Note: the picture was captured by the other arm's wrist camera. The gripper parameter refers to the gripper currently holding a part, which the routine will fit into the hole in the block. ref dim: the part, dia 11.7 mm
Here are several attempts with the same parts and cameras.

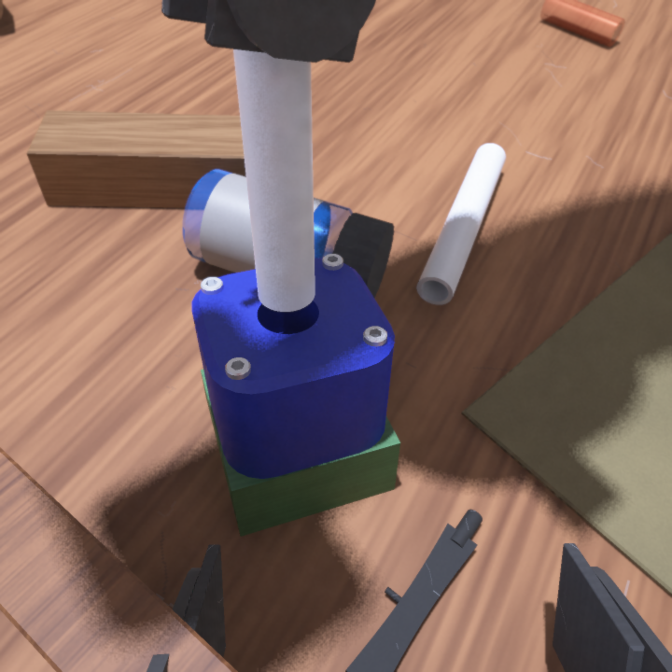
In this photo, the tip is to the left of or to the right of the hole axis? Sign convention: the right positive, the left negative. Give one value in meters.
-0.0001

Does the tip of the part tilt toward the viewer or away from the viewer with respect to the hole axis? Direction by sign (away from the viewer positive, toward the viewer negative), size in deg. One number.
0
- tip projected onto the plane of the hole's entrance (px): x=287, y=312
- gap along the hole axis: 0.0052 m

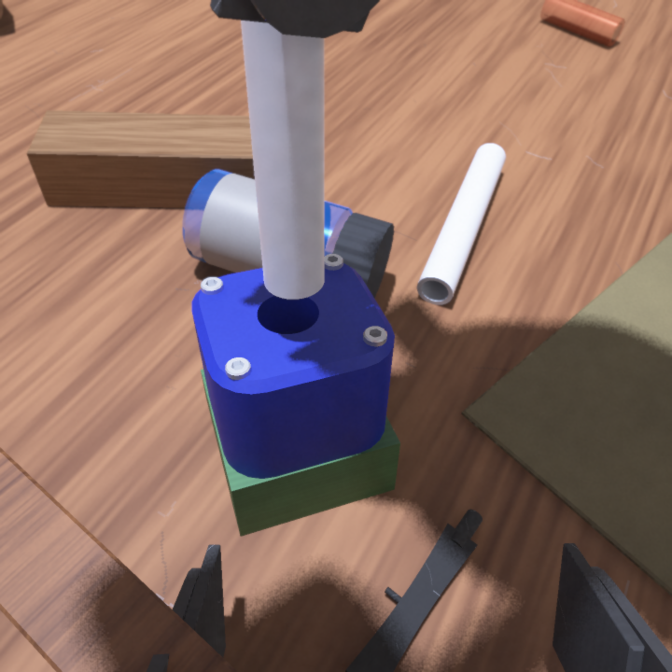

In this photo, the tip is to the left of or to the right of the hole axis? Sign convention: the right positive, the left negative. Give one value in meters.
0.0016

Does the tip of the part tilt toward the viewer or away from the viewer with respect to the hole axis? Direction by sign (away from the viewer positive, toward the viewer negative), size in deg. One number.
0
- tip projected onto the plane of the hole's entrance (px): x=296, y=324
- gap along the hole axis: 0.0118 m

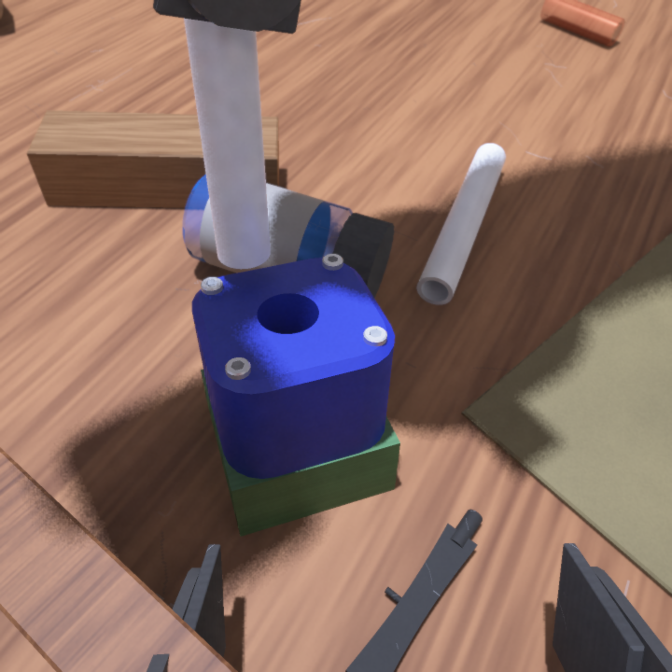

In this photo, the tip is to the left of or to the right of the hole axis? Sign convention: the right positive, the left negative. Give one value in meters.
-0.0084

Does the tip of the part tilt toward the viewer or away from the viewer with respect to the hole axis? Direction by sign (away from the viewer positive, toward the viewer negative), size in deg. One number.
1
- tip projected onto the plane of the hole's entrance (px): x=246, y=272
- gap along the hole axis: 0.0054 m

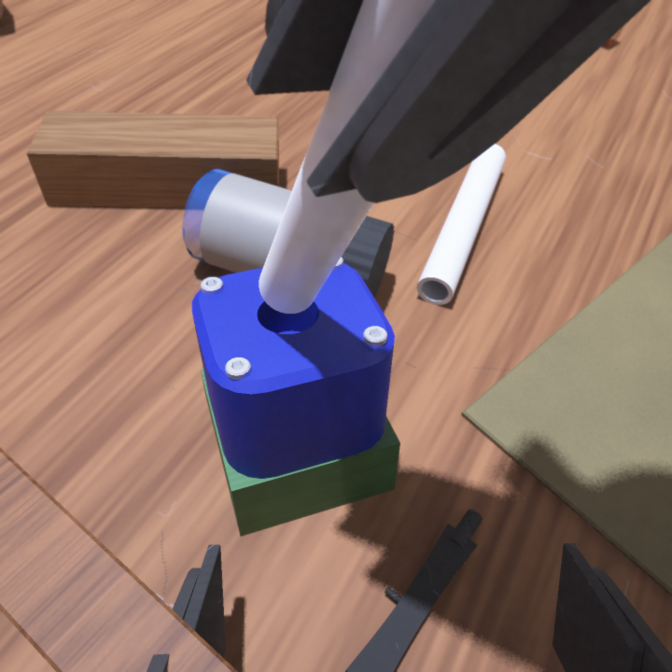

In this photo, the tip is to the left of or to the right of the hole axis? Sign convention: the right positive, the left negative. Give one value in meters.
0.0003

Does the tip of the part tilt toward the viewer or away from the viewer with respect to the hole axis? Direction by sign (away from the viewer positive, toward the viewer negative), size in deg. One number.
28
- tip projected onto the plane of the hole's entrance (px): x=289, y=319
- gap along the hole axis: 0.0090 m

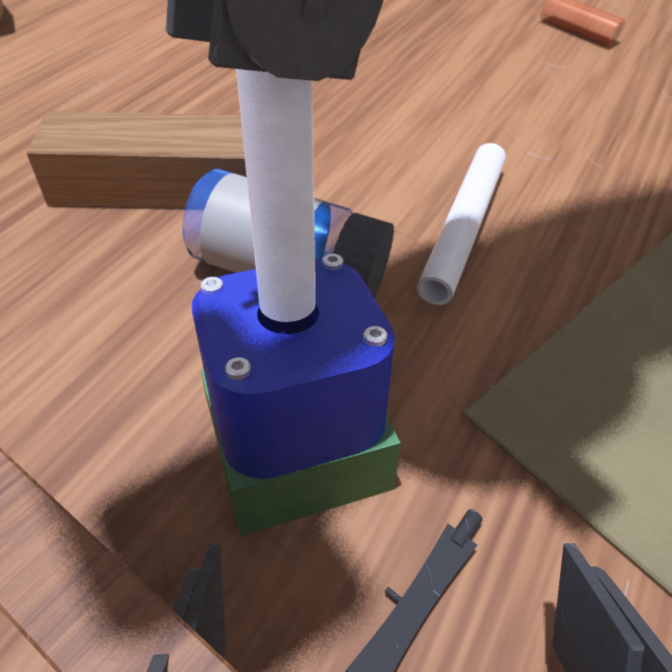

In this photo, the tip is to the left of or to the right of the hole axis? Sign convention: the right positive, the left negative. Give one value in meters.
0.0000

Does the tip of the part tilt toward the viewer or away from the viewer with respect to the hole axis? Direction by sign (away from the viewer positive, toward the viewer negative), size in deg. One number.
0
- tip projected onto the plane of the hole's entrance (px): x=288, y=313
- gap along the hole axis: 0.0028 m

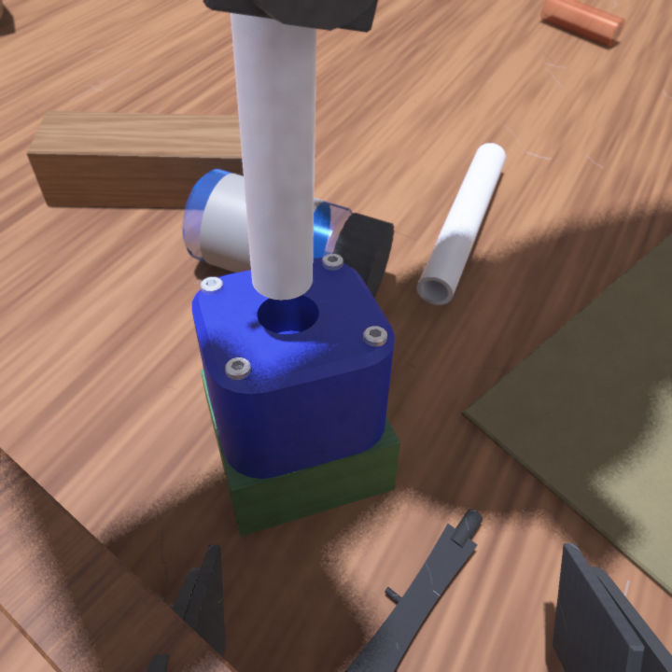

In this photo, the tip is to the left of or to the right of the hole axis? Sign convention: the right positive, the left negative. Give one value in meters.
-0.0008

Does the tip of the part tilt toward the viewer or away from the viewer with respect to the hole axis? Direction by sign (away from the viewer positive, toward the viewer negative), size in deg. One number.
3
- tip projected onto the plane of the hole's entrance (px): x=285, y=324
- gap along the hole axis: 0.0119 m

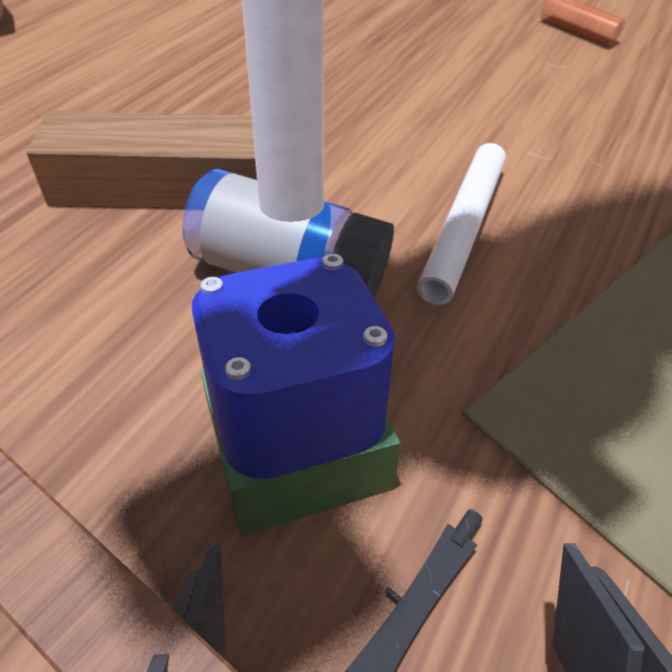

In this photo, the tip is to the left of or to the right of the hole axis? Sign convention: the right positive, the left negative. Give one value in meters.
0.0018

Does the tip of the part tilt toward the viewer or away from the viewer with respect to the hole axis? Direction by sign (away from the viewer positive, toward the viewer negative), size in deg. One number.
0
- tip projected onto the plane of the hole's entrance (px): x=296, y=313
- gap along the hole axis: 0.0264 m

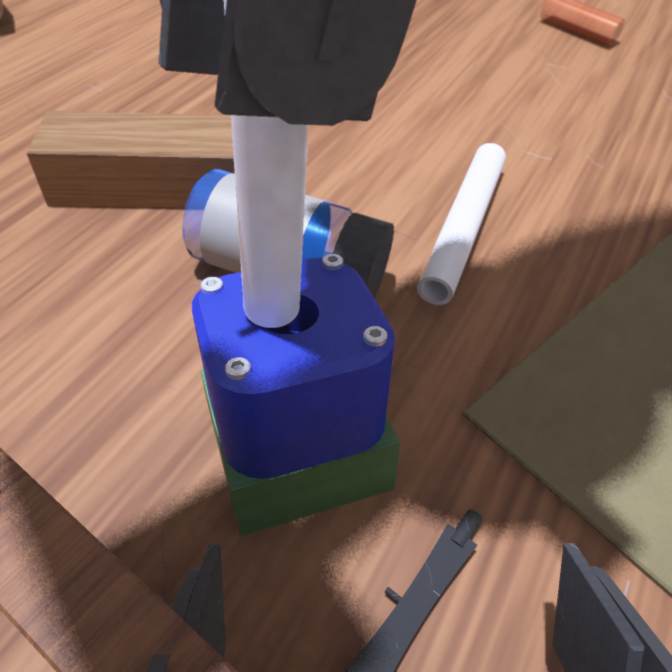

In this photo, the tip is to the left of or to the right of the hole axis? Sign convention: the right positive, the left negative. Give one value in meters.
-0.0034

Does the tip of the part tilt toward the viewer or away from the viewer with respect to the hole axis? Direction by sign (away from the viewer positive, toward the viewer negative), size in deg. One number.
9
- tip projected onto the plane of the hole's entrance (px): x=272, y=312
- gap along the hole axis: 0.0019 m
